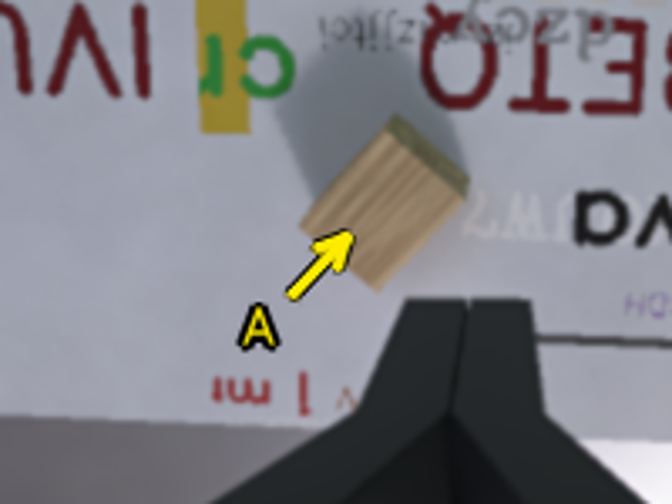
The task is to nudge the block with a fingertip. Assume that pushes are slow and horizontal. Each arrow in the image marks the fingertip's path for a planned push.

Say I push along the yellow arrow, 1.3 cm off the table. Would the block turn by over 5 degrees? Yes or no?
No
